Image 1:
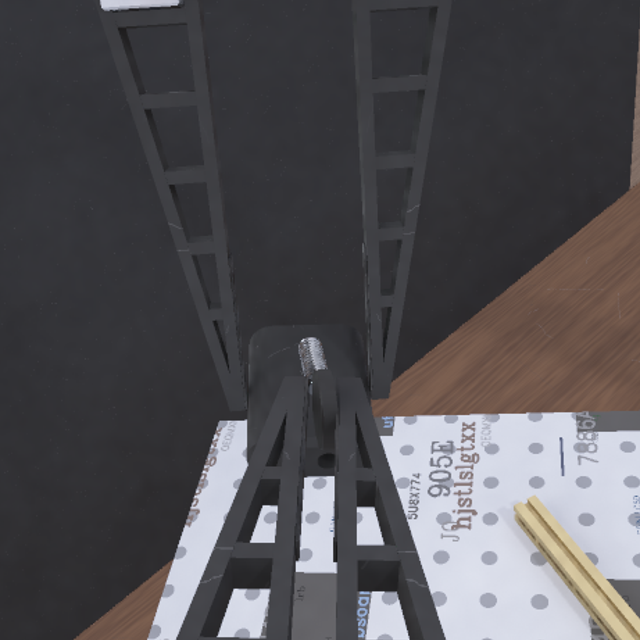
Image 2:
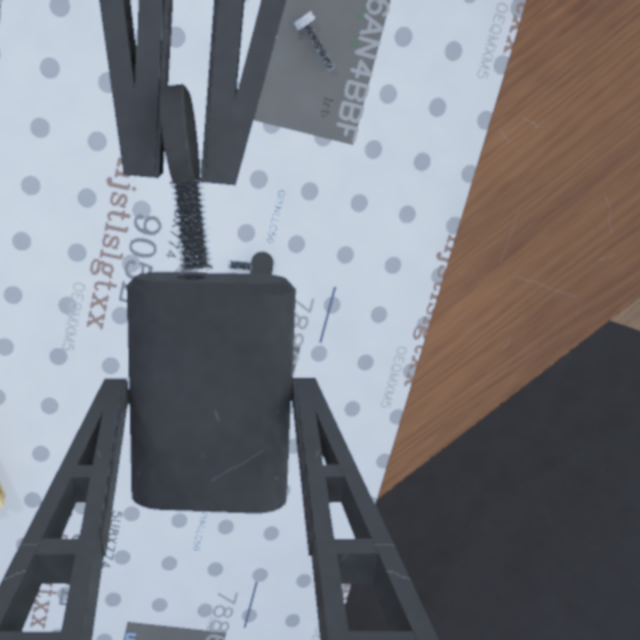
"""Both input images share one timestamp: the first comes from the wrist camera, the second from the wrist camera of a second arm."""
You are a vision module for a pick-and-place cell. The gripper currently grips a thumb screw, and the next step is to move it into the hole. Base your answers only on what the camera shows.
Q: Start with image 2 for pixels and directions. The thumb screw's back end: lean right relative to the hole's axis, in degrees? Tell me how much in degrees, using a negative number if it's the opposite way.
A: -7
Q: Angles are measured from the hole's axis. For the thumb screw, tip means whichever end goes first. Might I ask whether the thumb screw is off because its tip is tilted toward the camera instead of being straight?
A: Yes
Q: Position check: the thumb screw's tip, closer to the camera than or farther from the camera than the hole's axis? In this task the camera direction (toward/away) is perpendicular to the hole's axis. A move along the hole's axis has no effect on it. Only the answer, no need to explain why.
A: Closer
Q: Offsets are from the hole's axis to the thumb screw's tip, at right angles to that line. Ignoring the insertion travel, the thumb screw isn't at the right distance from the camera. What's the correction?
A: Move it farther from the camera.
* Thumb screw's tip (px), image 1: (309, 345)
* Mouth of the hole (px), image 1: (328, 461)
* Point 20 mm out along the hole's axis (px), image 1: (332, 522)
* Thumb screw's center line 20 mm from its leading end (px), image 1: (326, 417)
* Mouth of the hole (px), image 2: (191, 277)
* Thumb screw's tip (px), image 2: (196, 270)
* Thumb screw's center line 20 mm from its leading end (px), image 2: (179, 120)
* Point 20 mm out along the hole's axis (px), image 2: (191, 172)
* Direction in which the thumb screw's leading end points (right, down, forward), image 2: [0.10, 0.97, 0.21]
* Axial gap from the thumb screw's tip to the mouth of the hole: 0.0094 m
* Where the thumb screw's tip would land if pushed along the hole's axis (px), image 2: (195, 336)
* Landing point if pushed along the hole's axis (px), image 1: (308, 318)
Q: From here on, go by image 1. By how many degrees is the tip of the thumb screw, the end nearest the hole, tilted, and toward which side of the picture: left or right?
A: 7° to the left
